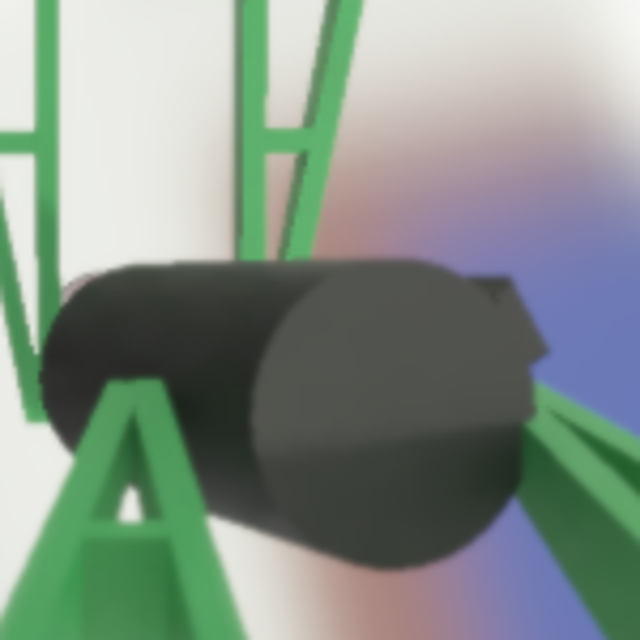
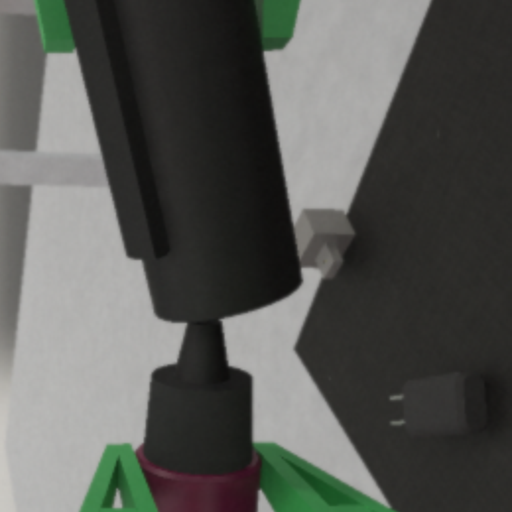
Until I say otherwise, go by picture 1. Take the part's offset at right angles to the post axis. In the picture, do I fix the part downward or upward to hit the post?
Fix it downward in the picture.
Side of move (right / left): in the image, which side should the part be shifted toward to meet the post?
Right
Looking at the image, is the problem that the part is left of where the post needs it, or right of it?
It's left of it.
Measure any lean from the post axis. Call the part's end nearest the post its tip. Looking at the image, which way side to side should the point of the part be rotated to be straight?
Right
